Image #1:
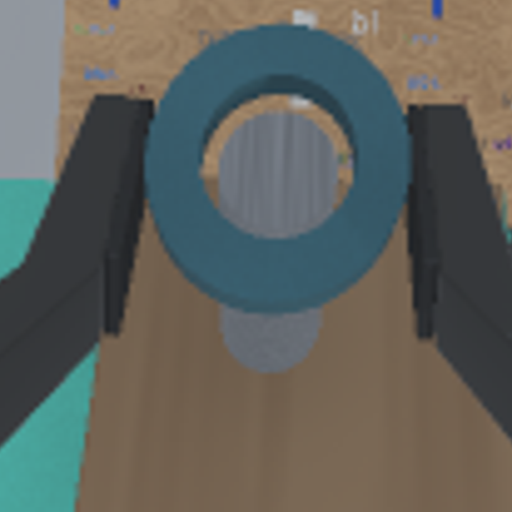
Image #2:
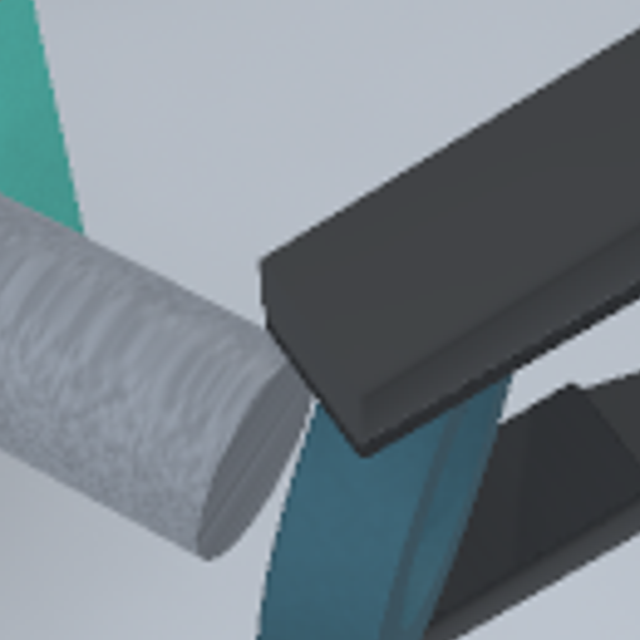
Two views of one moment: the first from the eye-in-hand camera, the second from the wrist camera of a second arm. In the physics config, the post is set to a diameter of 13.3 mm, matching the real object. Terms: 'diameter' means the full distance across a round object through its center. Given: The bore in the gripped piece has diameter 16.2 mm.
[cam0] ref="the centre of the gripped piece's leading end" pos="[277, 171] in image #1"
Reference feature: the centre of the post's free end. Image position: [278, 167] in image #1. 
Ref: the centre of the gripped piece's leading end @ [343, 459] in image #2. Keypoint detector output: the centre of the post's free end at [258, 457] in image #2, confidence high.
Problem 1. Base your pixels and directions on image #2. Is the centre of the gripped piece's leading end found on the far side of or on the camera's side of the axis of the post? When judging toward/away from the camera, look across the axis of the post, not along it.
Far side
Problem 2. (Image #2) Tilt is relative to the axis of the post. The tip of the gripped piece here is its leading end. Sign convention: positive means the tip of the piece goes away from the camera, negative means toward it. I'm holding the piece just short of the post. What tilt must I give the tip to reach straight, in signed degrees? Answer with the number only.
4
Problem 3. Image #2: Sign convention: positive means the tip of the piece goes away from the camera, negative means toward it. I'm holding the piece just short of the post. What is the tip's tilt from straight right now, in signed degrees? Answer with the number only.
-4
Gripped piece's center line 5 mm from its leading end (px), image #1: [278, 157]
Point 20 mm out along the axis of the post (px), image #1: [283, 76]
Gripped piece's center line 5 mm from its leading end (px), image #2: [425, 487]
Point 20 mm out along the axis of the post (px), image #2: [566, 619]
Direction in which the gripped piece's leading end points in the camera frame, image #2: [-0.93, -0.34, 0.13]
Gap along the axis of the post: 4 mm
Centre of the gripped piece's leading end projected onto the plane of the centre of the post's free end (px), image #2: [279, 425]
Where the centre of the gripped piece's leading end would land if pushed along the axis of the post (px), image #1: [276, 189]
